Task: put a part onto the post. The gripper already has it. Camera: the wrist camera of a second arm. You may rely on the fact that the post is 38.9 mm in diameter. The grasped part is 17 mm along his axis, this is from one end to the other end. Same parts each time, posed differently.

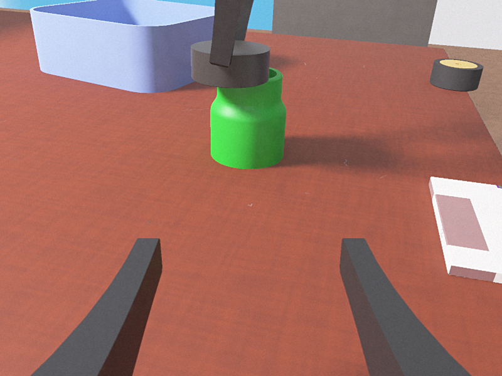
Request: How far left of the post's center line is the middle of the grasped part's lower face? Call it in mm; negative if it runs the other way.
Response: 11.3
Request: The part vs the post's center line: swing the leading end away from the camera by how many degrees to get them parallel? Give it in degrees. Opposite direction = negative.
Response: 1

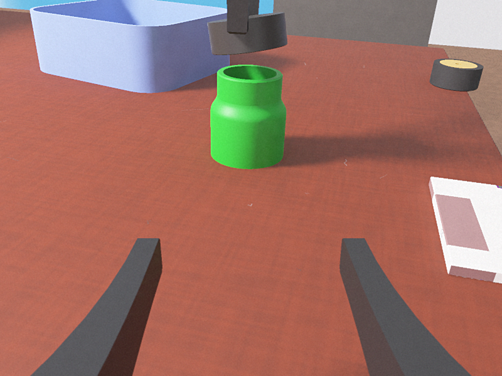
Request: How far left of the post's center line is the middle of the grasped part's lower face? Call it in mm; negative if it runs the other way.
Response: 0.7
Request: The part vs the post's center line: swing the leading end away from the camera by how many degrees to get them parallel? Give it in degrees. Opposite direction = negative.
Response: 6

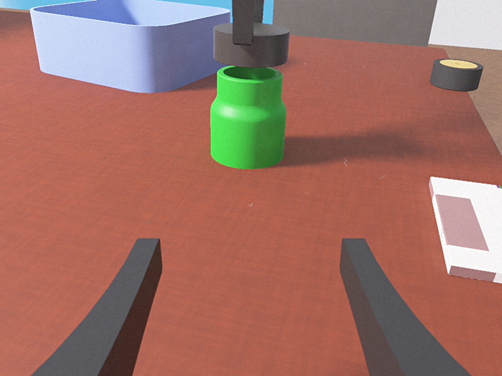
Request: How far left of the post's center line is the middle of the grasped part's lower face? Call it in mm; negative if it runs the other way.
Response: 0.0
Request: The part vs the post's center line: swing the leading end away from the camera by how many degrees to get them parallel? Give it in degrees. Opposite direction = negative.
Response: 0

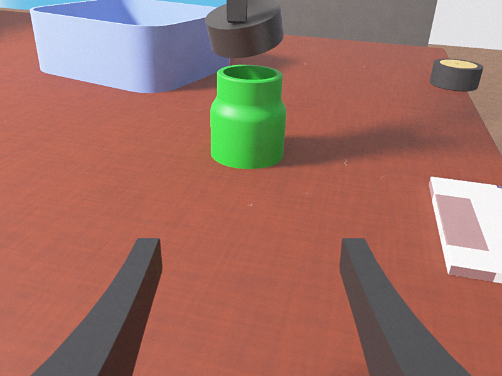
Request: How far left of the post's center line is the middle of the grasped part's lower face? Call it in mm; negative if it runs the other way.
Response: 2.2
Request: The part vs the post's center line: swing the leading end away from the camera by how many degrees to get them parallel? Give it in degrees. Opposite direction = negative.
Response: -13

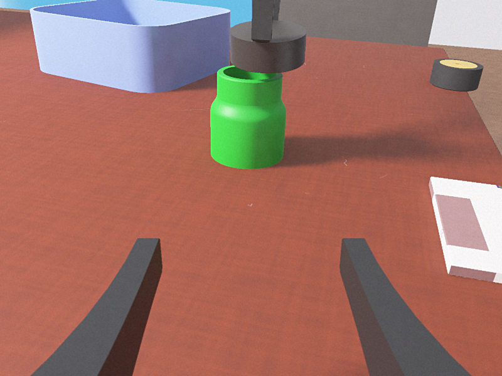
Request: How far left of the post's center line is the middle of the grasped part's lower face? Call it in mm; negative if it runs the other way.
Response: -9.9
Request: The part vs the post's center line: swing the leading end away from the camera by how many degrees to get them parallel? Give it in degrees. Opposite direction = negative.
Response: -7
